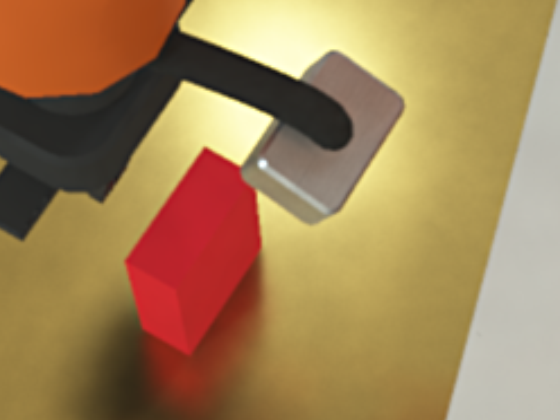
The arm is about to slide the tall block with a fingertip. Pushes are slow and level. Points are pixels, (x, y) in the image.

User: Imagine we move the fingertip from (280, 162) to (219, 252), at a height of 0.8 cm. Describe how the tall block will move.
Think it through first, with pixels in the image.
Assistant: In the image, it goes mostly down.
The center of mass is at (196, 253). Projected to the push's height, it's at (201, 279).
The push's line passes through the center of mass.
Pushing down, through the center of mass, slides it with almost no turn.
Answer: It slides along with almost no turn.
